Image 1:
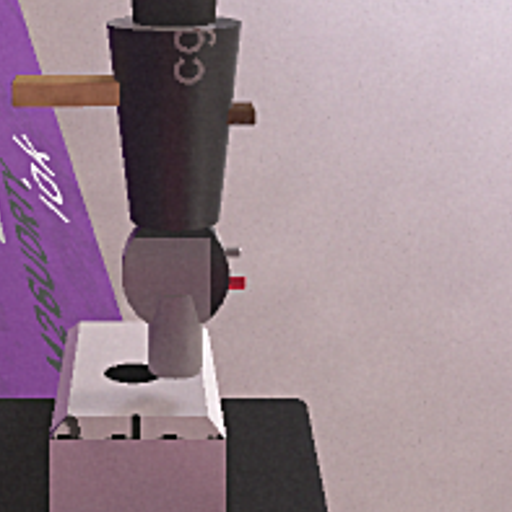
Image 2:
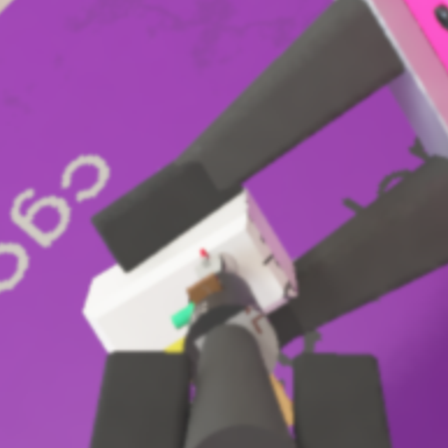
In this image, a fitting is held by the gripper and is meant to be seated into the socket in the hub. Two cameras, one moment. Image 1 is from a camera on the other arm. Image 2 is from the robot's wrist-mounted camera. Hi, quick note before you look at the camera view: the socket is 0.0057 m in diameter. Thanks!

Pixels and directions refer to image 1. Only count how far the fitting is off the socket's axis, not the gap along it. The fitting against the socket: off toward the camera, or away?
toward the camera
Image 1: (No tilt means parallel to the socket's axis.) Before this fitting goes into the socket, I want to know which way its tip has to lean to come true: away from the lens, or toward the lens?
Toward the lens
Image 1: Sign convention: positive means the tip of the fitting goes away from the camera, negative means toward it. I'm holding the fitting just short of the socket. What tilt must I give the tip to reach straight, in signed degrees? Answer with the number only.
-2
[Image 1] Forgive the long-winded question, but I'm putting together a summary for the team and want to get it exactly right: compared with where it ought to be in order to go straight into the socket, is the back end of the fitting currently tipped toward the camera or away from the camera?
Toward
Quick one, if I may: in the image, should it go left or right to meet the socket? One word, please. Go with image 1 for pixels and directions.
left
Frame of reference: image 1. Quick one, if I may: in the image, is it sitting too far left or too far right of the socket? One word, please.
right
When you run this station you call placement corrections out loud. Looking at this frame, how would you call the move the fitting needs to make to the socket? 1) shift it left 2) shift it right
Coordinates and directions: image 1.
1
